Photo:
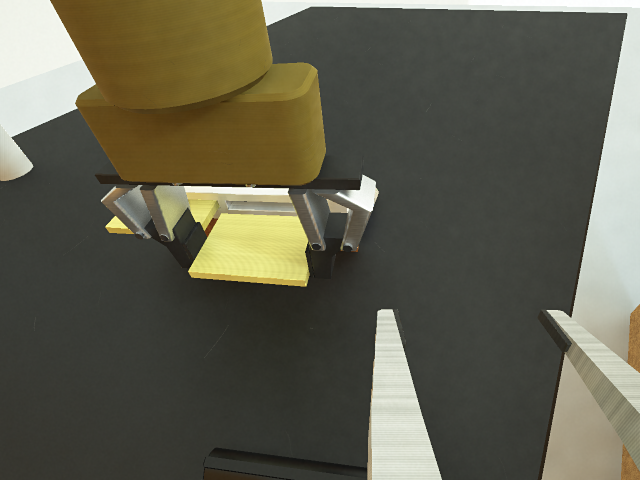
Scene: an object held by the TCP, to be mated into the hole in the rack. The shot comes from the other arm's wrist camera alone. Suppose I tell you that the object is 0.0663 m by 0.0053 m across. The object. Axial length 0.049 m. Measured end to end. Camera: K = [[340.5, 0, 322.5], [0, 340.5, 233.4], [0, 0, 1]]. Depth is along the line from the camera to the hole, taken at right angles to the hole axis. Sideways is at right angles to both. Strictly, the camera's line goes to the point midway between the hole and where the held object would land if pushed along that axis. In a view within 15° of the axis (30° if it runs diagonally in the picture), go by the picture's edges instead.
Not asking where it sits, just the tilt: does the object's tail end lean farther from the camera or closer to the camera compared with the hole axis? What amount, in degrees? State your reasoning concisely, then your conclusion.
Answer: If it were straight, the object would be seen about 46° from end-on
It's seen about 46° from end-on
Its tail end leans 46 - 46 = 0°
Answer: 0 degrees
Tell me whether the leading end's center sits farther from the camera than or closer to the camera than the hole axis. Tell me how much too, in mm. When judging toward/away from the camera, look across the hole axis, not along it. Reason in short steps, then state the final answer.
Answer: Leading end at [270, 218], hole at [275, 206]
Gap along the axis ≈ 10.4 mm
Pushed straight in, it lands at [275, 207]
Its miss has a component of 0.6 px farther from the camera
Scale that way ≈ 1.09 px/mm
Offset = 0.6 / 1.09 = 0.6 mm
Answer: 0.6 mm farther
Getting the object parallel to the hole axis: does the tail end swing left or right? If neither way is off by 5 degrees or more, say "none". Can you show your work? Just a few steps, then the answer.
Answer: Leading end at [270, 218]
30 mm back along its center line: [256, 253]
If it were straight, that would be at [256, 253]
The difference has a component of 0.2 px right
At about 1.77 px/mm, that's 0.2 / 1.77 = 0.1 mm
Its tail end leans asin(0.1 / 30) = 0° that way
Answer: none
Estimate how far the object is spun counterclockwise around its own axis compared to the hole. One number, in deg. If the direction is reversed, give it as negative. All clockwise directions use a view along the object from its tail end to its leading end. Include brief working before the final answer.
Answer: Across its leading end, its midline runs from [222, 216] to [322, 220]
Matched to the hole, that would run from [222, 216] to [322, 220]
So it's rolled about 0°
Answer: 0
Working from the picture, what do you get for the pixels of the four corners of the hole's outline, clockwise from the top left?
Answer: [225, 201], [325, 204], [326, 213], [228, 209]
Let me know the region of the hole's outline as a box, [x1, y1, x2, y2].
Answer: [225, 201, 326, 213]
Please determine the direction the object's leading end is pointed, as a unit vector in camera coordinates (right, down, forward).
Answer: [0.17, -0.70, 0.69]
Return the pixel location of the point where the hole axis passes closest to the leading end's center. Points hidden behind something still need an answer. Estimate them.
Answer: [270, 217]
